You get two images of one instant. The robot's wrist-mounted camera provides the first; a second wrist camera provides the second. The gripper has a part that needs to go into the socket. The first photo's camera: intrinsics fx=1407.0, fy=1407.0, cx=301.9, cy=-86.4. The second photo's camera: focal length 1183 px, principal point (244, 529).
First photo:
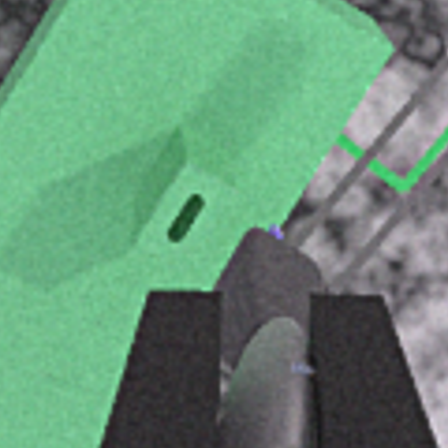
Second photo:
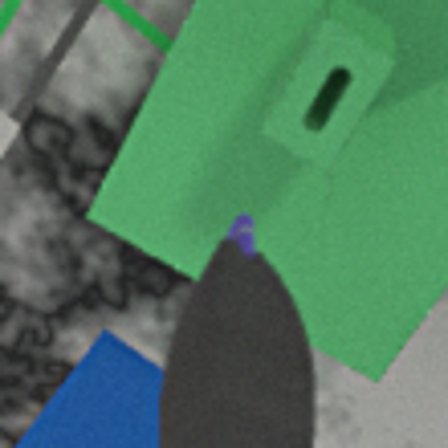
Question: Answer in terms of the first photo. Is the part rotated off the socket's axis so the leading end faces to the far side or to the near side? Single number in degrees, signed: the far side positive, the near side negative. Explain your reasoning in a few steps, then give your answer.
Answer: If it were straight, the part would be seen about 24° from end-on
It's seen about 13° from end-on
Its back end leans 24 - 13 = 11° to the near side, so its leading end points to the far side
So: 11
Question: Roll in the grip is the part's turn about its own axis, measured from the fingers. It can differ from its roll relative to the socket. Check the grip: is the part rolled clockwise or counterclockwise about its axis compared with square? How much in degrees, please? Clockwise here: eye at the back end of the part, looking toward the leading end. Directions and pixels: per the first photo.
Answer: 28° clockwise
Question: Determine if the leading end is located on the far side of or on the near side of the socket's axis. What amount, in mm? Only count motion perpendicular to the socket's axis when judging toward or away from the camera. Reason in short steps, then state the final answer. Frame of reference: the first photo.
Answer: The first photo: leading end at (263, 247), socket at (185, 218)
The second photo: leading end at (232, 237), socket at (327, 99)
Let g be the gap along the axis, d the offset away from the first photo's camera, and s the offset to the right in the first photo
s ≈ 9.4 mm
In the first photo it looks 5.0 mm out along the axis: 0.38 g + 0.92 d - 0.06 s = 5.0
In the second photo it looks 13.8 mm out along the axis: 0.25 g - 0.92 d + 0.3 s = 13.8
Solving: g = 26.3 mm, d = -4.8 mm
So: 4.8 mm to the near side
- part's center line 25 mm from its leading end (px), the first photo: (263, 300)
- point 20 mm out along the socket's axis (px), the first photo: (193, 277)
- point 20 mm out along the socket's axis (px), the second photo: (320, 153)
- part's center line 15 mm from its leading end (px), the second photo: (234, 325)
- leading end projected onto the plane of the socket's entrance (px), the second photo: (255, 156)
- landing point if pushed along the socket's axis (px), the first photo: (244, 174)
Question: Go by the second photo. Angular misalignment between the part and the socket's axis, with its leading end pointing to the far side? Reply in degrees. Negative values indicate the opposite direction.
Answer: -9
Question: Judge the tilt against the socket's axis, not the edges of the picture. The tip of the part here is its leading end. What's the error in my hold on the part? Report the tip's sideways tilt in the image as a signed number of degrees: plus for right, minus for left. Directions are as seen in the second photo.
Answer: -8°
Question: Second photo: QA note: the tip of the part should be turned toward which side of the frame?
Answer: Right
